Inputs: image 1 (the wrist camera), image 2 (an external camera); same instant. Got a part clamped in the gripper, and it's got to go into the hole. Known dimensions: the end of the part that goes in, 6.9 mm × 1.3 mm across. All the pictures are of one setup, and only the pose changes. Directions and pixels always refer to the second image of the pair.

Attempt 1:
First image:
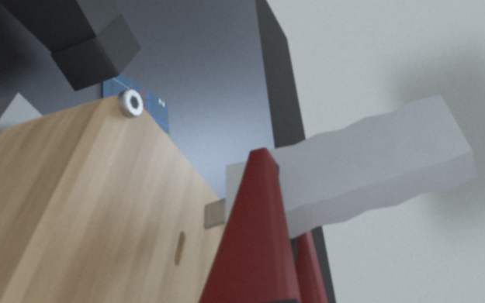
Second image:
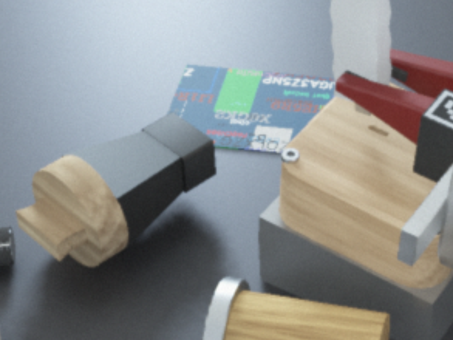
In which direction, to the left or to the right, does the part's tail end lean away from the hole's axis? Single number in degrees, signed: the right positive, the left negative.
-7

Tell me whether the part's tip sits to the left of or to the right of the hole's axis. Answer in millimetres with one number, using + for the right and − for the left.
-6

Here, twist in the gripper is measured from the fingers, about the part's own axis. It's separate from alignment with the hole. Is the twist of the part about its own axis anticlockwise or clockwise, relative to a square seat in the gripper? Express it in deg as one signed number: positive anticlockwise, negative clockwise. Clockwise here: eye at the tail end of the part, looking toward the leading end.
0

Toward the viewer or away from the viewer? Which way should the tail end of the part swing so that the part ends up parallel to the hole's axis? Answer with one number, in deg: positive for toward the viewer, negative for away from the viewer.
3

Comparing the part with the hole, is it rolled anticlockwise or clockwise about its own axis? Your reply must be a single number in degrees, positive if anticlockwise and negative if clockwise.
1
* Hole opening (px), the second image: [378, 130]
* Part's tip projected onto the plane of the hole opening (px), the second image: [361, 123]

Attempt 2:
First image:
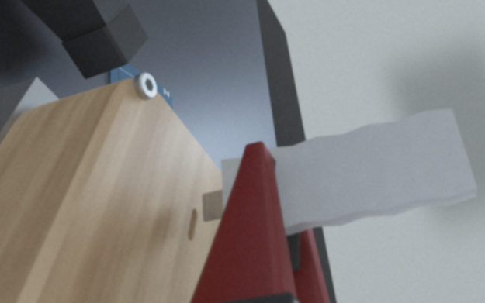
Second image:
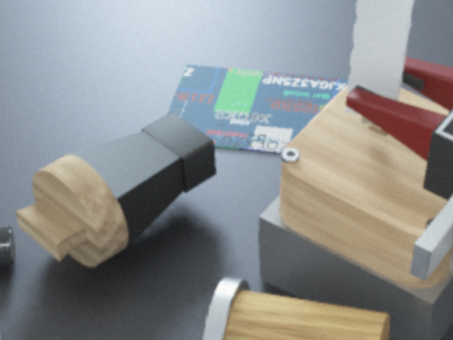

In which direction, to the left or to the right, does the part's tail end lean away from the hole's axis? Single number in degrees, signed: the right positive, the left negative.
0

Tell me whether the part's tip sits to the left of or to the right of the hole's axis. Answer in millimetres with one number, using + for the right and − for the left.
-3

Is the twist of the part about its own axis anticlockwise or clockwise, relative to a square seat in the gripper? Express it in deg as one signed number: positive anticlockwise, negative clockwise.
22

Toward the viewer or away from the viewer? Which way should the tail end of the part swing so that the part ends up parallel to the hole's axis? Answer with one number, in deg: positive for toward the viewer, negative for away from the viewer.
0

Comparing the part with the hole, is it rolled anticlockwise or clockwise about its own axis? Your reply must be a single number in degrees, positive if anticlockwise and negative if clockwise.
22
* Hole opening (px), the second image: [378, 130]
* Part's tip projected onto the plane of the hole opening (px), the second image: [369, 130]

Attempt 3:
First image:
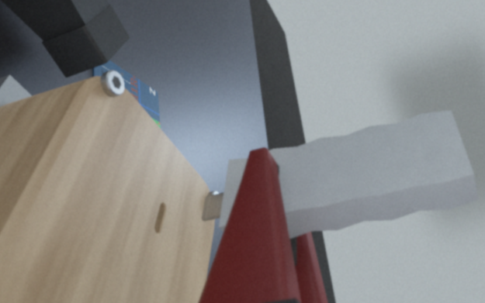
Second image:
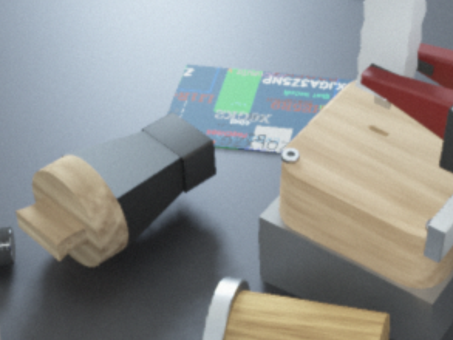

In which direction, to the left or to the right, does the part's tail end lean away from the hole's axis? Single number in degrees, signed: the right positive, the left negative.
0

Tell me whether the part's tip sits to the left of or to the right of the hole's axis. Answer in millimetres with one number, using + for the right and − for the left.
0

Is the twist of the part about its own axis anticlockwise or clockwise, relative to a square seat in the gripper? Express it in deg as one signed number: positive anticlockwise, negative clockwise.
0

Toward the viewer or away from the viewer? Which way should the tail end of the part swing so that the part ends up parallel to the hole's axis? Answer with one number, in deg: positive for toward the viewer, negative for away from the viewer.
0

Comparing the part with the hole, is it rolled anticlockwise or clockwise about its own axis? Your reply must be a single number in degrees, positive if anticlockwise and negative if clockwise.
0
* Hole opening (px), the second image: [378, 130]
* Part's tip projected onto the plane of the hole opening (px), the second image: [378, 130]
